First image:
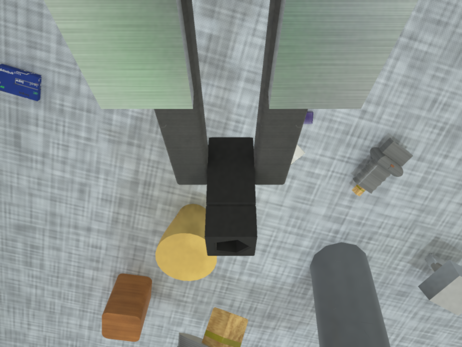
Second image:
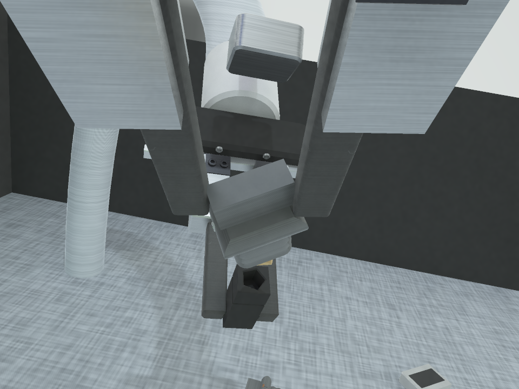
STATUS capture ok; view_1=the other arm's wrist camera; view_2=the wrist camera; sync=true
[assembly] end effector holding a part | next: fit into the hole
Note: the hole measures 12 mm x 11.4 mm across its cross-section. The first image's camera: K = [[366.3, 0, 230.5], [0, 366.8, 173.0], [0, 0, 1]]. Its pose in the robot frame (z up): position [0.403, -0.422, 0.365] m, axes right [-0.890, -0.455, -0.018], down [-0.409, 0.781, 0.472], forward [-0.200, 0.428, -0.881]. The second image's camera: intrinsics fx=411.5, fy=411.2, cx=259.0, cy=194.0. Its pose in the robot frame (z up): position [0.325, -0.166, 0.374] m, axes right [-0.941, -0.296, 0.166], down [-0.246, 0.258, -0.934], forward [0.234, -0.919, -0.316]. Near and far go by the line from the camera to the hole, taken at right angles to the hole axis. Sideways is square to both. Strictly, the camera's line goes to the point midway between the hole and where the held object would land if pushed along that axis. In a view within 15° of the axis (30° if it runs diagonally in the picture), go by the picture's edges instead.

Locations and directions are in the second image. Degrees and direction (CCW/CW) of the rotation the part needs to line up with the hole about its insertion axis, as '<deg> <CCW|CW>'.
17 CW

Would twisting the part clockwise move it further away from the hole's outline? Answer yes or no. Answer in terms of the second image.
No

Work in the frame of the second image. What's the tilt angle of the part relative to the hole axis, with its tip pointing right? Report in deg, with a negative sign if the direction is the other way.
12

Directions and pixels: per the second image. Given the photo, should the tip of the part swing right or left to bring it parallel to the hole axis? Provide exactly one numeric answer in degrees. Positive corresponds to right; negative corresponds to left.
-12

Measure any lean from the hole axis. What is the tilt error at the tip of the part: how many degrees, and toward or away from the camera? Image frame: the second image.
20° away from the camera

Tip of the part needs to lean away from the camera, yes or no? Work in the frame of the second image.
No
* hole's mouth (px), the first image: [231, 247]
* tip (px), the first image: [231, 313]
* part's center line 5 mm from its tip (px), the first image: [225, 329]
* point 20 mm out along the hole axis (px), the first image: [231, 308]
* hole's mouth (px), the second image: [253, 278]
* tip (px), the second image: [263, 255]
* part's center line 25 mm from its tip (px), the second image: [259, 235]
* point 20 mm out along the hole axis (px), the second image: [263, 257]
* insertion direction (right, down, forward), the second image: [-0.24, 0.66, 0.71]
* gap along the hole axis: 21 mm
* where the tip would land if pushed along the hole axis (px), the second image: [253, 278]
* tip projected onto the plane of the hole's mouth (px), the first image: [231, 247]
